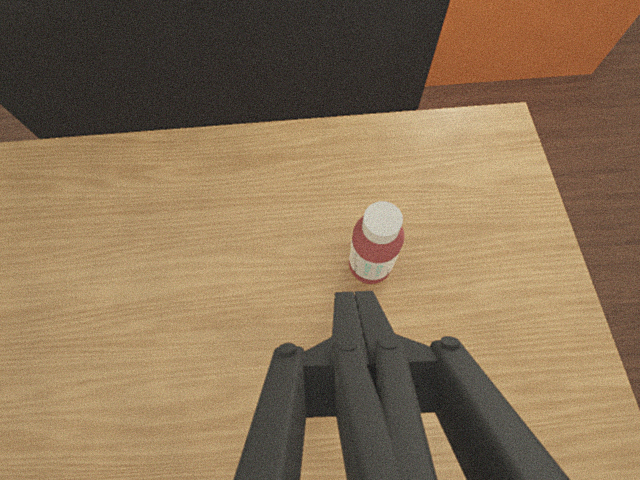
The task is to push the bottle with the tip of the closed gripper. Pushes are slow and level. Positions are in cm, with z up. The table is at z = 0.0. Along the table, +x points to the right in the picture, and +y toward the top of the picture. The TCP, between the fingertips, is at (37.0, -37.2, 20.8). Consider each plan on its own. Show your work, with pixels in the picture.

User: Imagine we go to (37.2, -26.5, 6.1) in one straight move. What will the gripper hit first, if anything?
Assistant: Path of the gripper's tip: (354, 310) to (342, 221)
Height above the table: 20.8 cm to 6.1 cm
After 16.7 cm, a finger hits the bottle at (365, 223).
Answer: The bottle

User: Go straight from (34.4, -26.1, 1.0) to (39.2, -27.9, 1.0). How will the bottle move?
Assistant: Center of mass: (375, 246)
Path: (311, 241) to (362, 258)
The push is 1.0 cm up, and the edge of the base is 2.1 cm past the center of mass.
Tipping takes table friction over about 2.1, and most tables have less.
Answer: It slides along, and stays upright.

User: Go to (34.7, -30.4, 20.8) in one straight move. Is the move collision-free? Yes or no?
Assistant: Path of the gripper's tip: (354, 310) to (295, 155)
Height above the table: 20.8 cm to 20.8 cm
Nothing is in the way.
Answer: Yes
